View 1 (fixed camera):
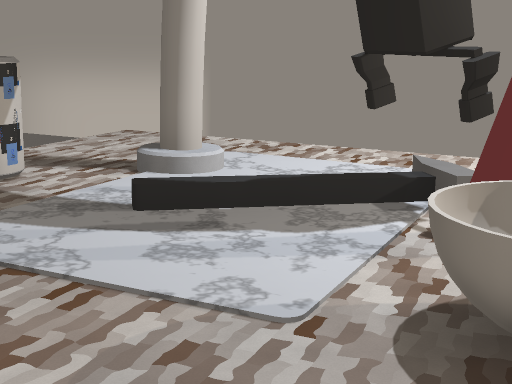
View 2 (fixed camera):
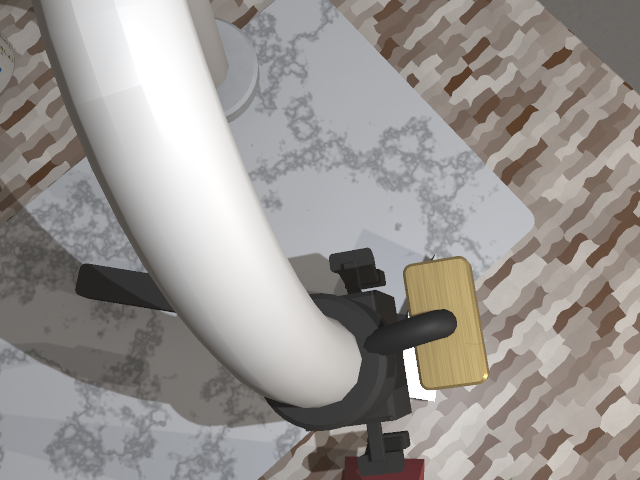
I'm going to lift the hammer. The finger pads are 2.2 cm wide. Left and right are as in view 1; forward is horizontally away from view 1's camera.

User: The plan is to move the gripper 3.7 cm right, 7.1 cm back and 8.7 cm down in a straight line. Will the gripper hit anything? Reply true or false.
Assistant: true
